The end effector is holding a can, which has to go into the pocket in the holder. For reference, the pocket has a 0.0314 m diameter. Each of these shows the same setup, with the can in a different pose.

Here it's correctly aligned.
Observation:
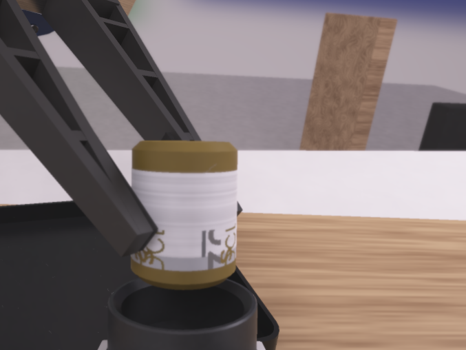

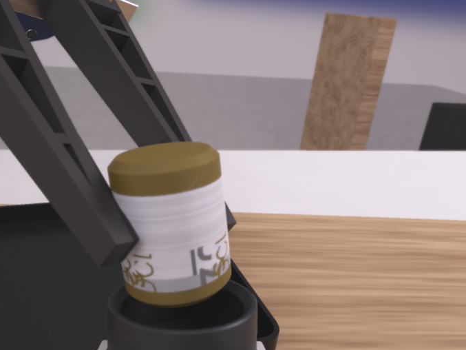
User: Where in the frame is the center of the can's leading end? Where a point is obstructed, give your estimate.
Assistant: (179, 281)
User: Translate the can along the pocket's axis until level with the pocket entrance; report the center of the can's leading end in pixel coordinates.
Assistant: (178, 299)
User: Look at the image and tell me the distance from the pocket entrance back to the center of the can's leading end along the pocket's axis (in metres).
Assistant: 0.0046 m

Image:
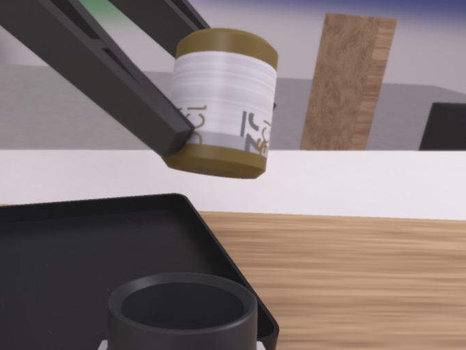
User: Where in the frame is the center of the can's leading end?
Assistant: (211, 172)
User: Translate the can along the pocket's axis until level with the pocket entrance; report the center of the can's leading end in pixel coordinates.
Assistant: (209, 297)
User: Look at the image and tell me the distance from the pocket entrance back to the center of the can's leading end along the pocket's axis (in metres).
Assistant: 0.0321 m

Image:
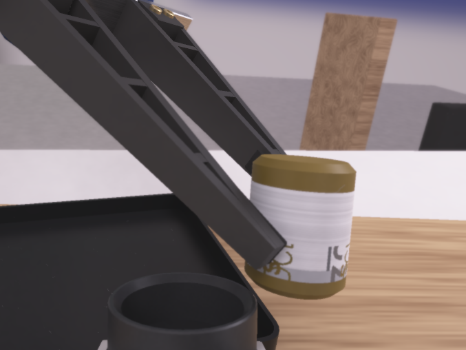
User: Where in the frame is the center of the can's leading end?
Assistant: (292, 281)
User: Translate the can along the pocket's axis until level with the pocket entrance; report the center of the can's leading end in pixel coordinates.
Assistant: (292, 288)
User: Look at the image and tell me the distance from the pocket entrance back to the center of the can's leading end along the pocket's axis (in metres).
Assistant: 0.0020 m

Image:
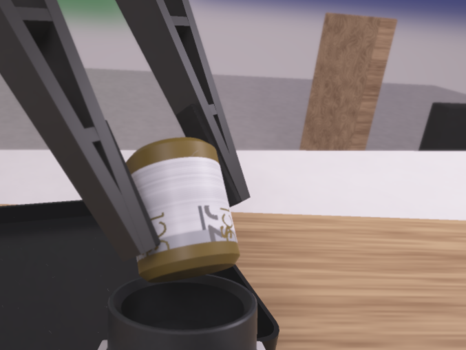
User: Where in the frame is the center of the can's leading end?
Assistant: (191, 273)
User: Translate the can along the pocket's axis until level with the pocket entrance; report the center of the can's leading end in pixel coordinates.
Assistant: (191, 295)
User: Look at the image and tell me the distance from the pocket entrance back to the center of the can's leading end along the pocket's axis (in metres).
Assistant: 0.0058 m

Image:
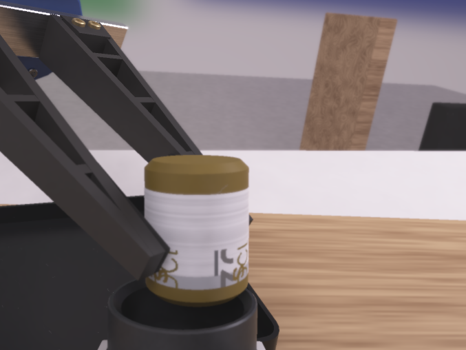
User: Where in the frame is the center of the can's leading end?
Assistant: (196, 286)
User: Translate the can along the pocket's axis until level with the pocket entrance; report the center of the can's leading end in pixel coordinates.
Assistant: (196, 293)
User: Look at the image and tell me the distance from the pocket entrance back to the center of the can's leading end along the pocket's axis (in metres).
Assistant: 0.0017 m

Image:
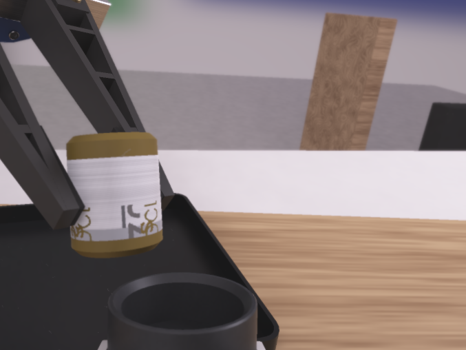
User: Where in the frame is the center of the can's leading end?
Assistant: (118, 248)
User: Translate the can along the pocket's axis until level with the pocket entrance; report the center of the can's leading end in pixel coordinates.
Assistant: (118, 273)
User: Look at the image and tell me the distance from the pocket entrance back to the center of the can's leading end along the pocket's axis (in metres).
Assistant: 0.0075 m

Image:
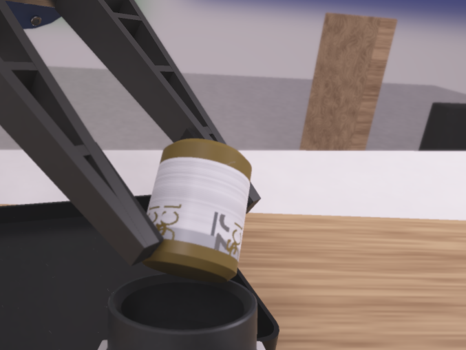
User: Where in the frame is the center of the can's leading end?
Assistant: (184, 272)
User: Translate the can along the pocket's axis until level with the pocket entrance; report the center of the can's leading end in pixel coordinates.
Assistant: (184, 293)
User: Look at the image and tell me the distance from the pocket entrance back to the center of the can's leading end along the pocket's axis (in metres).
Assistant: 0.0056 m
